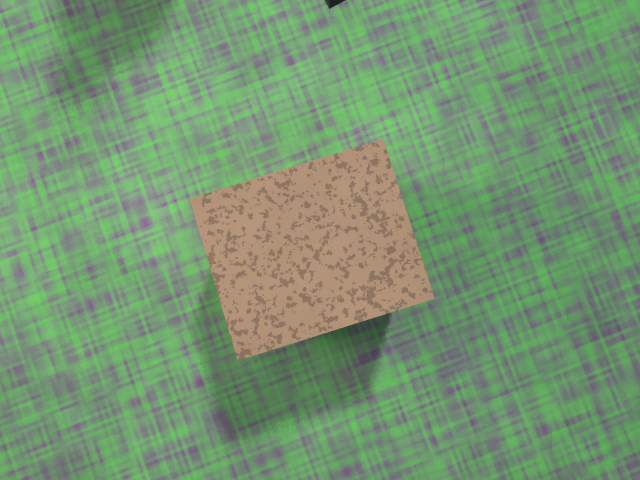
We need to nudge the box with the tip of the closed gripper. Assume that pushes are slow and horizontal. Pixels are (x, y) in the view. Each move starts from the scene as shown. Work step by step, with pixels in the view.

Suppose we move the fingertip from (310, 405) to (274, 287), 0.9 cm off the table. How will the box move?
Center of mass: (312, 249)
Looking along the push, its line passes 2.7 cm left of the center of mass.
Pushing on the left turns it clockwise.
Answer: It slides, and turns clockwise by about 30° (seen from above).

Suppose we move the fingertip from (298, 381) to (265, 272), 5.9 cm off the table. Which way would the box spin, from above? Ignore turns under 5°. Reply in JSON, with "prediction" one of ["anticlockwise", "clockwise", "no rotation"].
Center of mass: (312, 249)
Looking along the push, its line passes 2.2 cm left of the center of mass.
Pushing on the left turns it clockwise.
Answer: {"prediction": "clockwise"}

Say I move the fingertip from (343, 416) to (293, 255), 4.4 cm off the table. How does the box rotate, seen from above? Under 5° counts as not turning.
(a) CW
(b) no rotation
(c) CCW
Center of mass: (312, 249)
Looking along the push, its line passes 0.9 cm left of the center of mass.
Pushing on the left turns it clockwise.
Answer: a
